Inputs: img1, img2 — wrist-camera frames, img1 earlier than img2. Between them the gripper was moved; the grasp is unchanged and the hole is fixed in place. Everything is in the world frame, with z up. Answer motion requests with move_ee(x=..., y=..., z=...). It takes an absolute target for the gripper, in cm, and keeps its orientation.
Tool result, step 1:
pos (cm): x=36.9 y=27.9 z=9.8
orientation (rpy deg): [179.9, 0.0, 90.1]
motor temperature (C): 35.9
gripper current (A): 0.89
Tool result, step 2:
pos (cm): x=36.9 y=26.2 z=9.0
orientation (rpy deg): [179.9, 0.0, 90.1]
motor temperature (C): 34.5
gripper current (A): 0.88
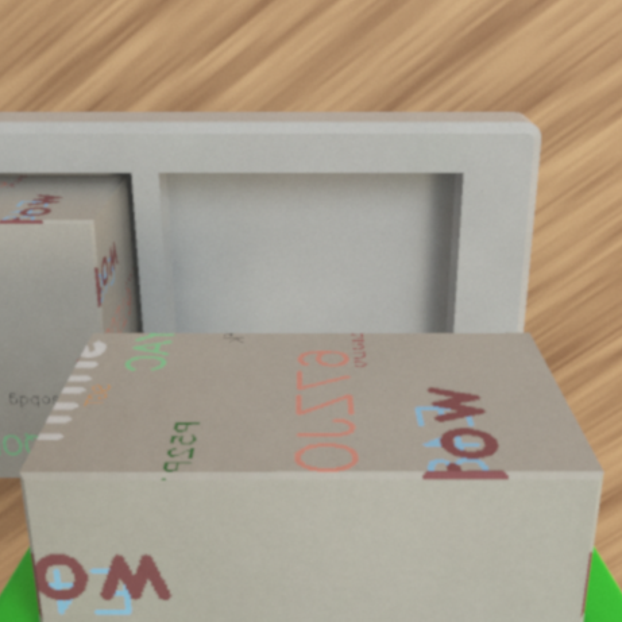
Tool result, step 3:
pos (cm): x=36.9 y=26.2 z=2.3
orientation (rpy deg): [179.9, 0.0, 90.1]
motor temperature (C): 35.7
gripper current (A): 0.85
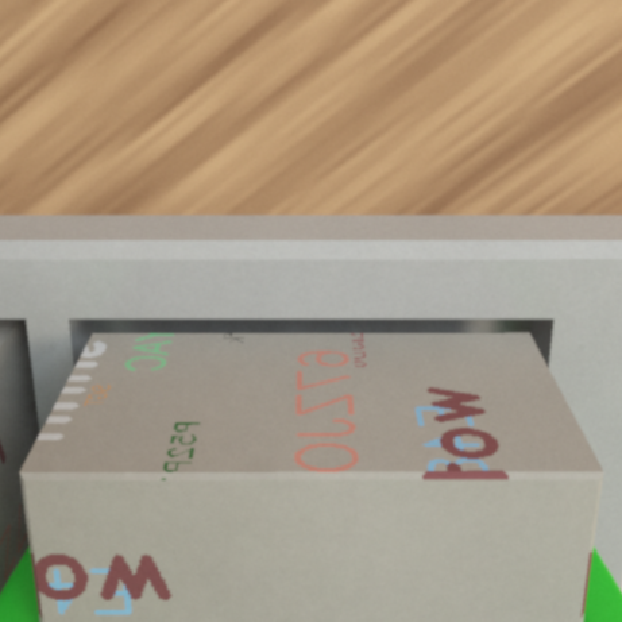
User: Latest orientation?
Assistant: [179.9, 0.0, 90.1]
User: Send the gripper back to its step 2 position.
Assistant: move_ee(x=36.9, y=26.2, z=9.0)
